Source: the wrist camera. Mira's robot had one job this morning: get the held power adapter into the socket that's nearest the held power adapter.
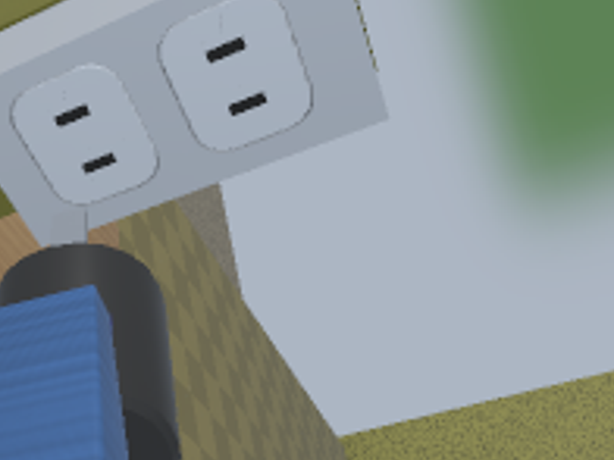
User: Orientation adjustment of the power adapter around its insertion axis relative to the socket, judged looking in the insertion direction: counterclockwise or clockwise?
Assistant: counterclockwise
